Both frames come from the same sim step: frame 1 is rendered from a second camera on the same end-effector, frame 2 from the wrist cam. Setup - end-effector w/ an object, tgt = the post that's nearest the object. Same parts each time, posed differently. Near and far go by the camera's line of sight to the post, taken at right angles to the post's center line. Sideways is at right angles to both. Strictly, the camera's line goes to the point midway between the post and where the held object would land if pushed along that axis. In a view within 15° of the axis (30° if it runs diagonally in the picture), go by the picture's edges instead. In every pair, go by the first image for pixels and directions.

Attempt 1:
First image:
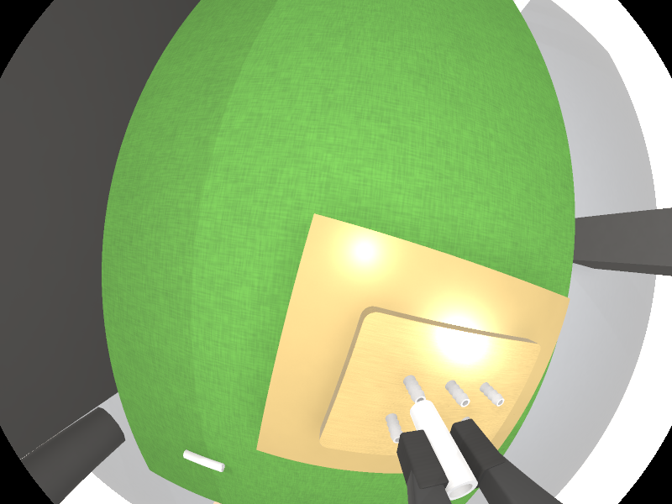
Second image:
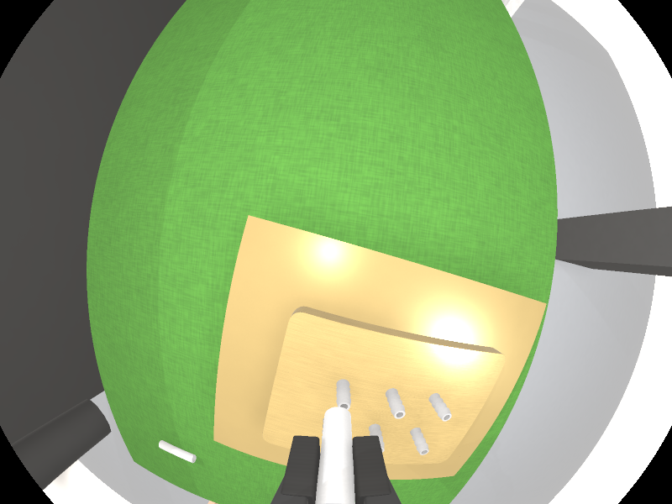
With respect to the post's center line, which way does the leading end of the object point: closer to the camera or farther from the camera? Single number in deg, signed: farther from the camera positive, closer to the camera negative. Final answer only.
0.6
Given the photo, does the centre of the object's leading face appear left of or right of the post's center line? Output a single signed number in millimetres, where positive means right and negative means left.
-1.5
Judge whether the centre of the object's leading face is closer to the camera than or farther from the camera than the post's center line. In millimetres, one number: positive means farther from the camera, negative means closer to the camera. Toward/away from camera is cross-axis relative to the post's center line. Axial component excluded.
-4.0
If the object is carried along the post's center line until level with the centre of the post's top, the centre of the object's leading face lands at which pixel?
[415, 397]
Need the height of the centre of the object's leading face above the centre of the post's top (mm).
10.4

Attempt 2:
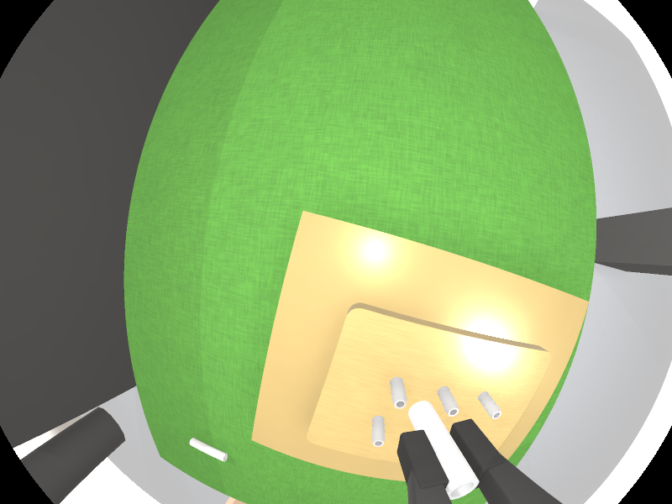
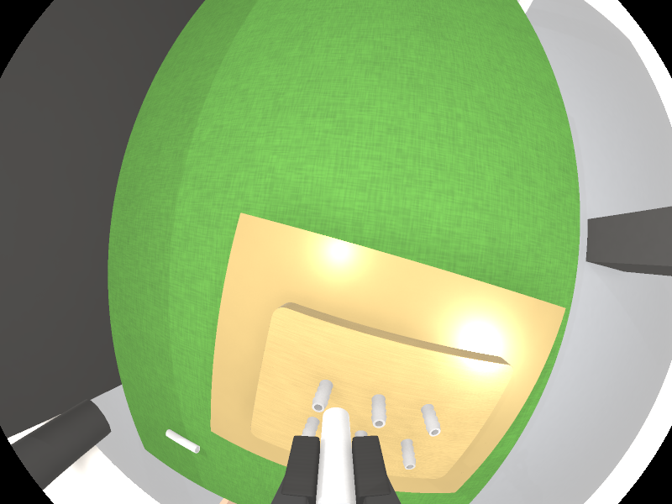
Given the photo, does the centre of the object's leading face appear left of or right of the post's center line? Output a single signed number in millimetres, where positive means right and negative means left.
8.4
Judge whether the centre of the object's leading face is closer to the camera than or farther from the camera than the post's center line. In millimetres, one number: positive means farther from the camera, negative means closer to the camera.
3.3
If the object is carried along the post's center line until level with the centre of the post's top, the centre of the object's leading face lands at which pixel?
[418, 404]
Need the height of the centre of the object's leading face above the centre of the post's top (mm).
4.6

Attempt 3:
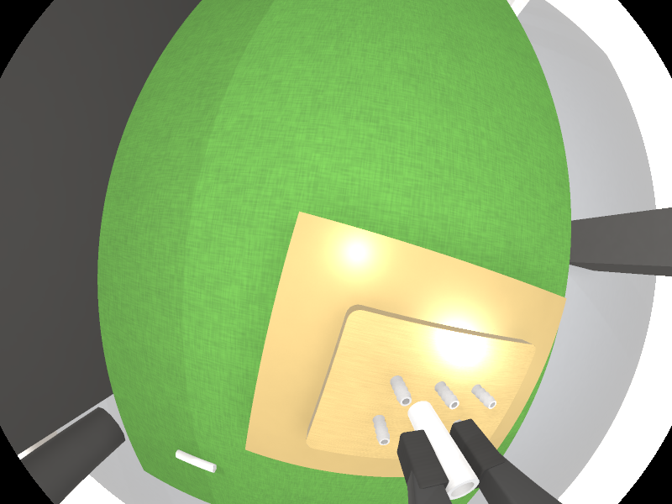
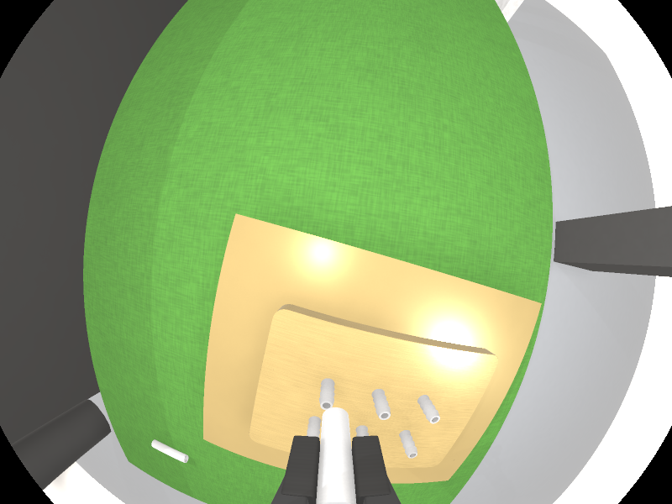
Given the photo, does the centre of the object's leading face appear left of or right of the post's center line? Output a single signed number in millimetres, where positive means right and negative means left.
3.9
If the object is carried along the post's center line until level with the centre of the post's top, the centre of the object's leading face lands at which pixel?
[414, 400]
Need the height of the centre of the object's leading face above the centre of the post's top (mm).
8.8

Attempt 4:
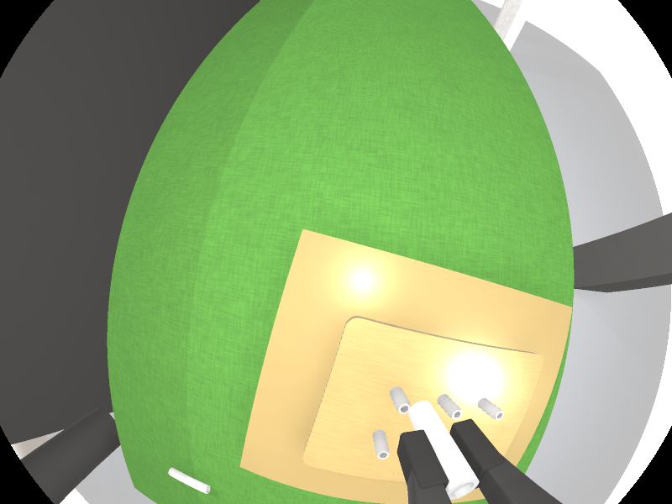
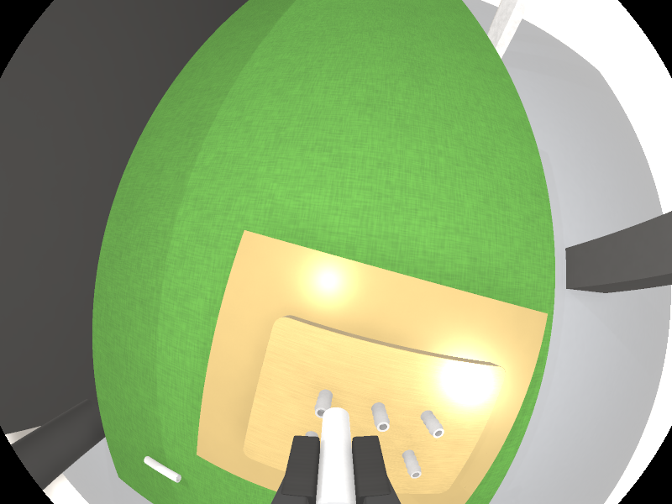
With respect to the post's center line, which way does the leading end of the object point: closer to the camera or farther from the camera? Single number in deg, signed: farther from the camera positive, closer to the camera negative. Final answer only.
-10.8
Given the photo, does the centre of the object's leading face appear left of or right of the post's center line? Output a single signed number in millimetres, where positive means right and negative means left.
6.0
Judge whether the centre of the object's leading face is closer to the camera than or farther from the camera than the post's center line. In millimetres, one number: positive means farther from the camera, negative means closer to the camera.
3.3
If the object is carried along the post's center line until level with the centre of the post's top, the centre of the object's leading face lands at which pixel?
[418, 407]
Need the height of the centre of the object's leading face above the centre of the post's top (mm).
2.9

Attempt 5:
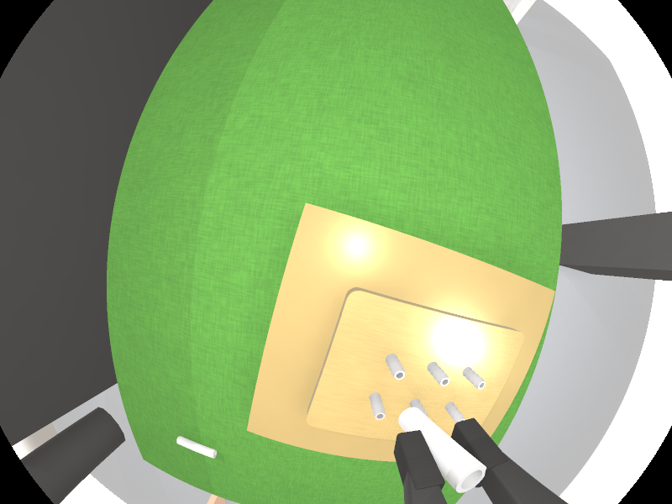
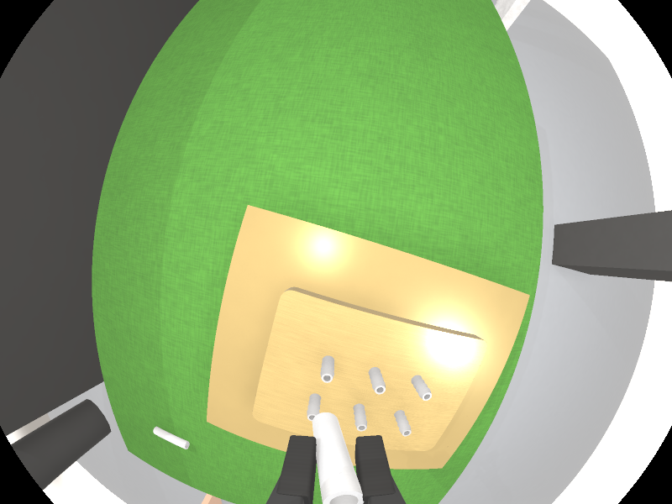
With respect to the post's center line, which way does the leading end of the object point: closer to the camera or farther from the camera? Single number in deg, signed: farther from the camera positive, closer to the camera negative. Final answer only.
4.6
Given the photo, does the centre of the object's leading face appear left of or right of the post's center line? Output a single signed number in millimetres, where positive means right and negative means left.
-4.6
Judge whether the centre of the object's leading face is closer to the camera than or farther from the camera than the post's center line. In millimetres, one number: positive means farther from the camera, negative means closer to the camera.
9.3
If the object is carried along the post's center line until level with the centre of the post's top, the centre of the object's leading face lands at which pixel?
[397, 390]
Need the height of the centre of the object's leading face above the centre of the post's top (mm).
24.7

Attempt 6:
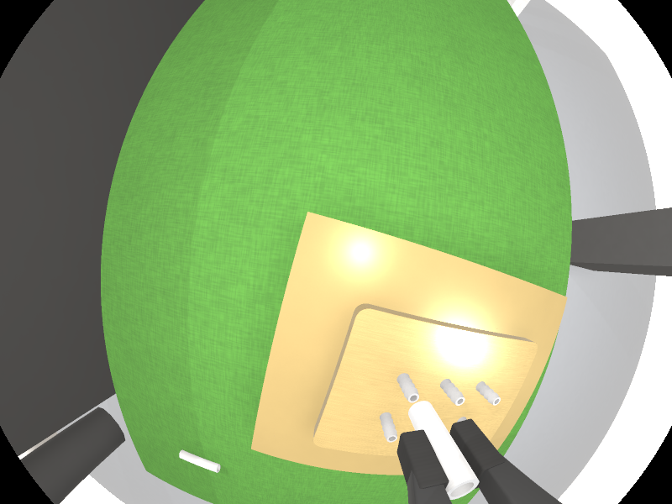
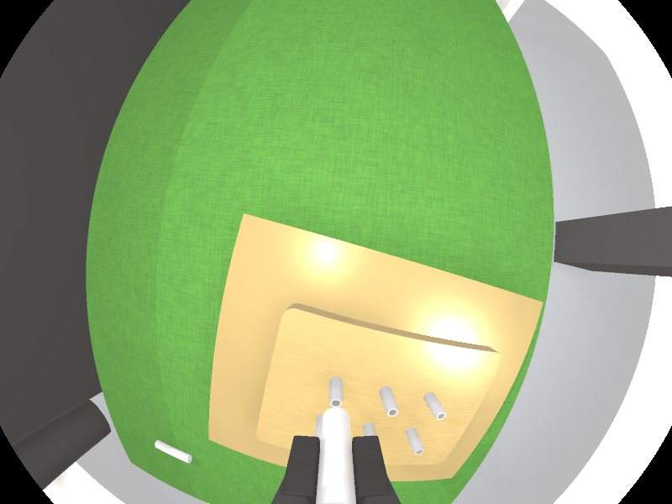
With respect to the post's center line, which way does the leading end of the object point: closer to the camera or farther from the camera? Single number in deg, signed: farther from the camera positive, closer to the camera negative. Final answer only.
0.0
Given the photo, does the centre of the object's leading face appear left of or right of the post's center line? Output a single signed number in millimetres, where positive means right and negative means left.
0.0
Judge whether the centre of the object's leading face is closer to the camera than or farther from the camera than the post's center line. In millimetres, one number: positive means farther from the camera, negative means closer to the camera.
0.0
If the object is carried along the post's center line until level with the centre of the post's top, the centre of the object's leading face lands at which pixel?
[413, 398]
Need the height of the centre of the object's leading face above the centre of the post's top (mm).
10.7
